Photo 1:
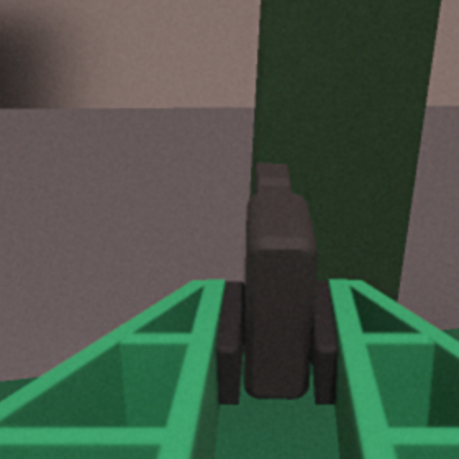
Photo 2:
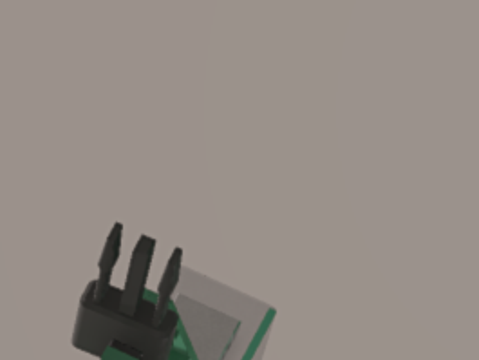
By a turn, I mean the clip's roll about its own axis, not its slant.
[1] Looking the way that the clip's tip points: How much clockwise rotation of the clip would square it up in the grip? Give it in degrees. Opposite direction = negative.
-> -2
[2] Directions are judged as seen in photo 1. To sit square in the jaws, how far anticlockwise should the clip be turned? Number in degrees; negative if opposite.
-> 2
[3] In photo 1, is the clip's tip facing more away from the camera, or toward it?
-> Away
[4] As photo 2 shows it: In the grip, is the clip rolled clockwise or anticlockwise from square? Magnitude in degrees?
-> 2° anticlockwise
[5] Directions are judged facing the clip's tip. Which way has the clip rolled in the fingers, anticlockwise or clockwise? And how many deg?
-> 2° anticlockwise
